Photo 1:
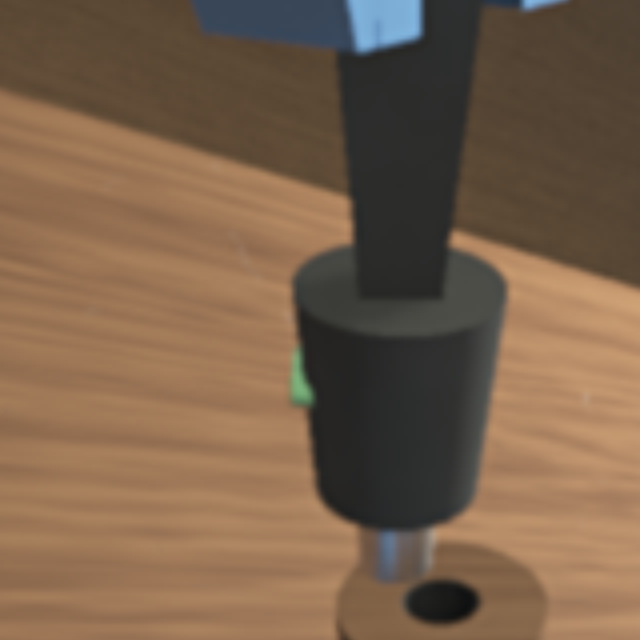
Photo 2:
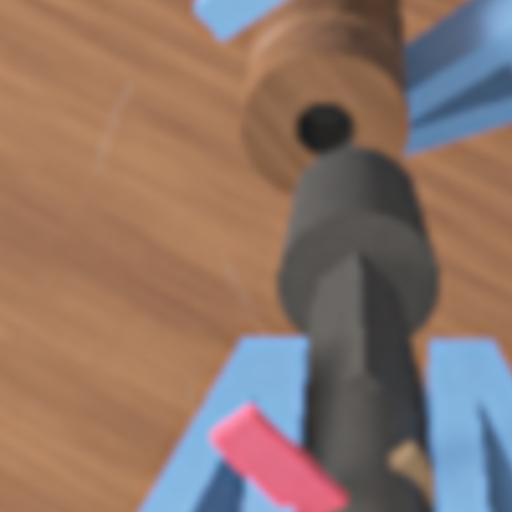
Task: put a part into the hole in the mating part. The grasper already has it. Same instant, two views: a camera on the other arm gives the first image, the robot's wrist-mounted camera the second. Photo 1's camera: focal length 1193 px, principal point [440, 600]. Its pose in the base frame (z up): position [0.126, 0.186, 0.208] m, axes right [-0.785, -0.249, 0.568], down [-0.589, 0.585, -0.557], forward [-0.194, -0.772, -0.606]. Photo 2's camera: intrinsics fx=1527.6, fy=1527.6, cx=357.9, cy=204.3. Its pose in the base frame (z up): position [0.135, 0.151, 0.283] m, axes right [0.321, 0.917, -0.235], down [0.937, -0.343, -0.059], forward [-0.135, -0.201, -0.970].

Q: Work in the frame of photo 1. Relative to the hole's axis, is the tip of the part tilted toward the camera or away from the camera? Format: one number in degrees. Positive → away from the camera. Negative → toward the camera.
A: 3

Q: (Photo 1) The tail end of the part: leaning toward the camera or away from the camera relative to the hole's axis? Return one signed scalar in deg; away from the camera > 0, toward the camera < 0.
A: -3

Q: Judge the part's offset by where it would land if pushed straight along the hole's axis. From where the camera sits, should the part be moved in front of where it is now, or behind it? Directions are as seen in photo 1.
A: behind

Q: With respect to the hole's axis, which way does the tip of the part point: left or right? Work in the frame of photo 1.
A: left
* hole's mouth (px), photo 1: [441, 601]
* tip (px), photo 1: [394, 562]
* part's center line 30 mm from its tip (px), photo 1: [404, 76]
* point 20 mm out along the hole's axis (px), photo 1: [441, 321]
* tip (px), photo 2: [355, 171]
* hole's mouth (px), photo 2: [325, 129]
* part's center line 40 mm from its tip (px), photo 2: [364, 458]
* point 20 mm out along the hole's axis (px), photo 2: [319, 256]
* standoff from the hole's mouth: 4 mm
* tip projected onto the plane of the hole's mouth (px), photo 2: [355, 149]
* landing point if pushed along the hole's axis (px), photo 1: [396, 609]

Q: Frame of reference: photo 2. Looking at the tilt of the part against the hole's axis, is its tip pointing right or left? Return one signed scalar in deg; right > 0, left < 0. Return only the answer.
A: -1

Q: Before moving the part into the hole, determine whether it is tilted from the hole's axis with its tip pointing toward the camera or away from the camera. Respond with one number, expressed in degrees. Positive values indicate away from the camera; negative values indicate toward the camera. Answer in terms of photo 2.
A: 4

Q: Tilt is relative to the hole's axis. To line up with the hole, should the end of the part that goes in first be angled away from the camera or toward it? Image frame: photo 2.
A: toward
